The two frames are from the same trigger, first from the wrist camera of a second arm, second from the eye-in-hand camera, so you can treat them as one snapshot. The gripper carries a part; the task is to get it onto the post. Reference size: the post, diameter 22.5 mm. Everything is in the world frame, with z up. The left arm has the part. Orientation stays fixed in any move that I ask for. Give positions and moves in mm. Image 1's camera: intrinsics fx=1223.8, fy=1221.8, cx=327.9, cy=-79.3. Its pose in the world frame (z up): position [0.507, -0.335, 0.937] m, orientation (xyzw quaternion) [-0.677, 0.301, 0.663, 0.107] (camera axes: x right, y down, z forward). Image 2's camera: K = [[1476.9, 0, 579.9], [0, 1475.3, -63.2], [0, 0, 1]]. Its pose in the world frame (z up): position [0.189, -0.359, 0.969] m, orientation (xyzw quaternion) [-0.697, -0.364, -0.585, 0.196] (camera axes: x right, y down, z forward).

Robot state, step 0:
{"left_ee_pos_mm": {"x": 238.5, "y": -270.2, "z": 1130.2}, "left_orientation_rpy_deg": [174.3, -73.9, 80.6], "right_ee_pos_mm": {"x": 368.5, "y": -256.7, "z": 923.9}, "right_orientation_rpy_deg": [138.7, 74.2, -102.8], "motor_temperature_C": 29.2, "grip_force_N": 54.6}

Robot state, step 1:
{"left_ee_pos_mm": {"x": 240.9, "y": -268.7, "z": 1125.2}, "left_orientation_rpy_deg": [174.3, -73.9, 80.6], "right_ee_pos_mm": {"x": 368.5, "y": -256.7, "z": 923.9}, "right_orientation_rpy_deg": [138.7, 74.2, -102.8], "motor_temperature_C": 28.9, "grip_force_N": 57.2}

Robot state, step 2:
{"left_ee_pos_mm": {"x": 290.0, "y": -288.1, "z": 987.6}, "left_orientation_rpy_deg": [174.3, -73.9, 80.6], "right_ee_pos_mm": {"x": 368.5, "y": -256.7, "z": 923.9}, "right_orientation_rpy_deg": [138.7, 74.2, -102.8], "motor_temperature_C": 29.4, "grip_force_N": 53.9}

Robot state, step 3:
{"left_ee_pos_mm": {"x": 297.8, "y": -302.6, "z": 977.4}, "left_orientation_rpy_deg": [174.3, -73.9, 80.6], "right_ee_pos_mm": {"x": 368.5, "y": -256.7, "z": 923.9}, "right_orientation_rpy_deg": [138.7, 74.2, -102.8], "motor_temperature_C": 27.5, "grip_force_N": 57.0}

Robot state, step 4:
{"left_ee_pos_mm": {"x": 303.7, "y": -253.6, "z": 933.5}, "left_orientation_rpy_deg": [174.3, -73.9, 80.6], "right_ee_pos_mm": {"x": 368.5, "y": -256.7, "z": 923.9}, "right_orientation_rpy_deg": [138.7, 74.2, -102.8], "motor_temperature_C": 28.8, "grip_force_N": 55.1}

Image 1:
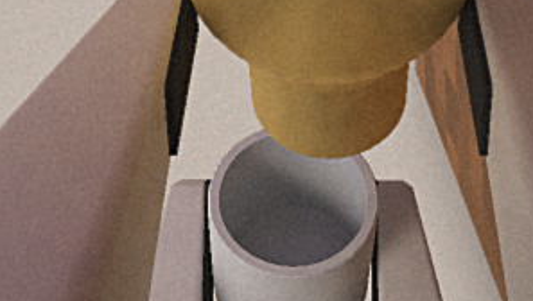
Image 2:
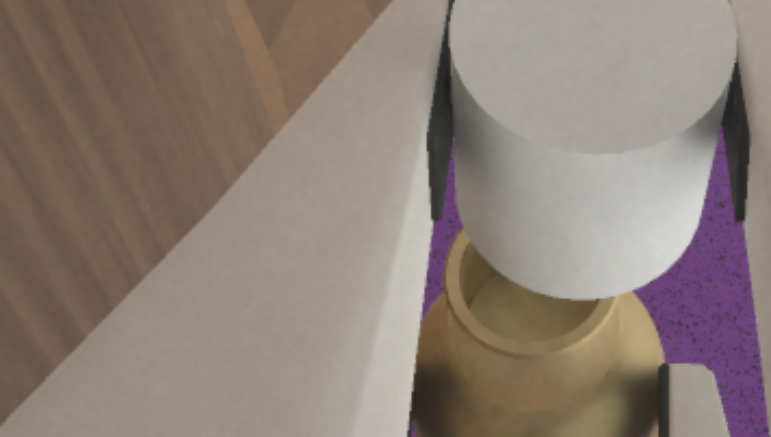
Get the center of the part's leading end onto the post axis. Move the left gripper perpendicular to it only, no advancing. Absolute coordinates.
{"x": 303.0, "y": -252.9, "z": 927.3}
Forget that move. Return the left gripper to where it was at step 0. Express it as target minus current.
{"x": -65.2, "y": -16.6, "z": 196.7}
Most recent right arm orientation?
[138.7, 74.2, -102.8]
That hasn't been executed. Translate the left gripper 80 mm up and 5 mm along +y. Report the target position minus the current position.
{"x": 0.0, "y": 5.0, "z": 80.0}
